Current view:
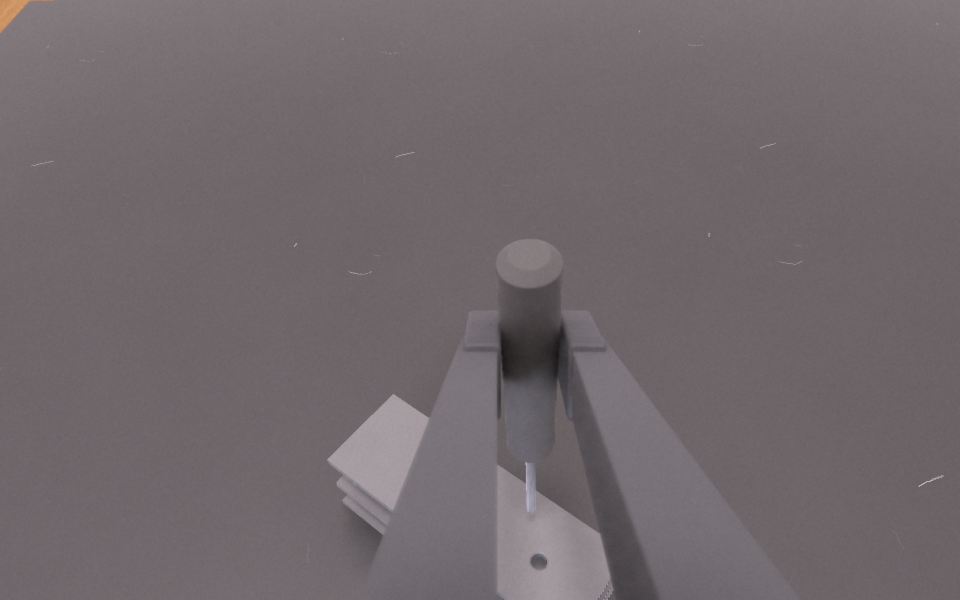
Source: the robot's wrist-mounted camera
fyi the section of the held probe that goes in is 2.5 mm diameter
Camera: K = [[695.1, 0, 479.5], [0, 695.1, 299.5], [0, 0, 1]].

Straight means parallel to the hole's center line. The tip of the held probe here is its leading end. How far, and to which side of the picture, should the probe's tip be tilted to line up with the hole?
2° to the left
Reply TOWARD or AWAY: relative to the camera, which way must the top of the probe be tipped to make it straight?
AWAY
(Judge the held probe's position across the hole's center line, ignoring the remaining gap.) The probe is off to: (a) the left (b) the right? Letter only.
a
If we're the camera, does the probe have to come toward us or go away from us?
toward us
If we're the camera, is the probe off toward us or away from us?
away from us
